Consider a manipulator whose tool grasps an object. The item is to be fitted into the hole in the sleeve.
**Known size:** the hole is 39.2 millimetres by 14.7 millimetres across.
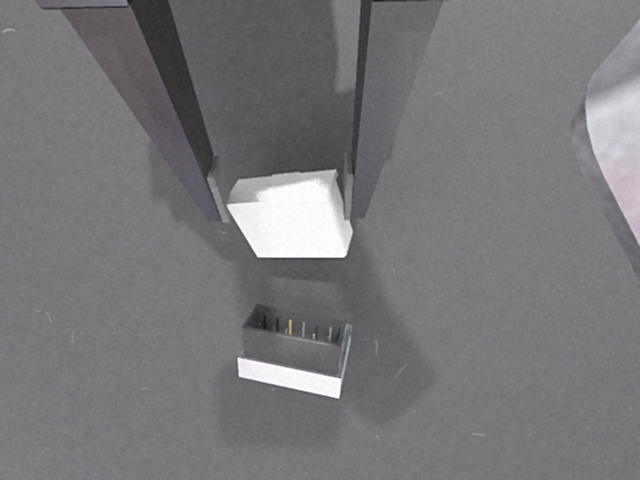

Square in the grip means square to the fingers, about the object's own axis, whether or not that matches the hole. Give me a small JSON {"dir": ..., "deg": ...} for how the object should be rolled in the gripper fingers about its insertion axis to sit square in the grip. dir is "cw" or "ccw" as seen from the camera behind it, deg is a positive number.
{"dir": "ccw", "deg": 17}
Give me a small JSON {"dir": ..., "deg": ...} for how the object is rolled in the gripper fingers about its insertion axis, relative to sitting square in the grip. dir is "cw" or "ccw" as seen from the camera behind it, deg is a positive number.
{"dir": "cw", "deg": 17}
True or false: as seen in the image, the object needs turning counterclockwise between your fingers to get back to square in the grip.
True
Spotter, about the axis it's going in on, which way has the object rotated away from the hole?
Clockwise
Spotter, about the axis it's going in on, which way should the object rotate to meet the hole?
Counterclockwise
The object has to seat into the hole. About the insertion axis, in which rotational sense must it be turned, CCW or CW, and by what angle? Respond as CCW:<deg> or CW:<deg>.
CCW:6
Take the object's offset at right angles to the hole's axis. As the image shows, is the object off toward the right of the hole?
Yes
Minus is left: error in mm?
2.7 mm
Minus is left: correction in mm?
-2.7 mm
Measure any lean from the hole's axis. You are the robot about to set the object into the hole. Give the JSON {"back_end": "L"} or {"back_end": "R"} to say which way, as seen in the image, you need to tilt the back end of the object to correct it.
{"back_end": "R"}
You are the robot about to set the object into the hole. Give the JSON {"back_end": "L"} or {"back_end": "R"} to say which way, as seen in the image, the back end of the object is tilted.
{"back_end": "L"}
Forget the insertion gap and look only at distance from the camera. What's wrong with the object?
Too far from the camera.
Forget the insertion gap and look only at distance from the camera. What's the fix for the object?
Move it toward the camera.
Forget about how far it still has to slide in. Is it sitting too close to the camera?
No
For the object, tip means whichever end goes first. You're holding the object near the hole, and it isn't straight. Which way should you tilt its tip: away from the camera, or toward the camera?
toward
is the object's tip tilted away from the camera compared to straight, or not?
yes
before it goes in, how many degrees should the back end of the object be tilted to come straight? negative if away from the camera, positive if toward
-17°
